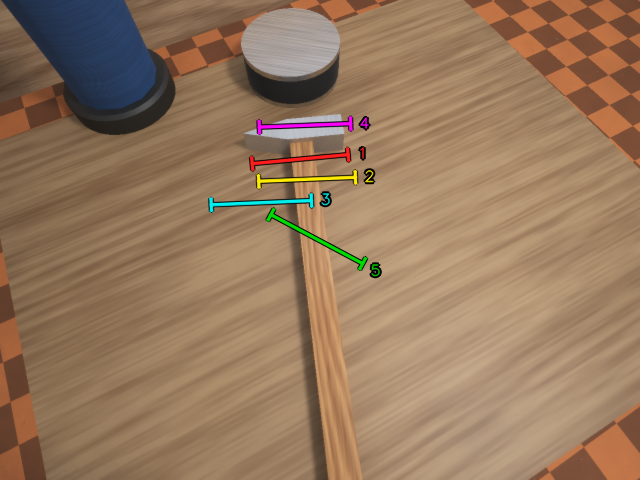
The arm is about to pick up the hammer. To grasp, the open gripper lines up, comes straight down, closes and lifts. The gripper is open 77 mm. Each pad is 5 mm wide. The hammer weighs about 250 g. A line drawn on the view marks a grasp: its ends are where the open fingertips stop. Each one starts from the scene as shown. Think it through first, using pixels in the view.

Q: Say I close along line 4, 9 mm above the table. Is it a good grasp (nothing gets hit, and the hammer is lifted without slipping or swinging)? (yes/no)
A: Open fingertips: (259, 127) and (350, 123)
Way in: clear.
The fingers overlap it by 11 mm from their tips.
They meet a corner or a slope.
That's too steep for friction to hold.
Answer: no

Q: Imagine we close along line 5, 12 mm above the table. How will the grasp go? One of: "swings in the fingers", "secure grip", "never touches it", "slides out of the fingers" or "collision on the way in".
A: Open fingertips: (270, 214) and (362, 263)
Way in: clear.
The fingers overlap it by 4 mm from their tips.
Width at the pads: 27 mm
Once gripped, the pads press on it about 30° from head-on.
Weight: about 250 g
Center of mass: (305, 157), 72 mm horizontally from the middle of where it's gripped
That's more twist than the pads can resist.
Answer: swings in the fingers

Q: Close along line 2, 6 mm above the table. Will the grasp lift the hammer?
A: Open fingertips: (258, 181) and (355, 177)
Way in: clear.
The fingers overlap it by 10 mm from their tips.
Width at the pads: 18 mm
Once gripped, the pads press on it head-on.
Weight: about 250 g
Center of mass: (305, 157), 18 mm horizontally from the middle of where it's gripped
The pads can hold that.
Answer: Yes.
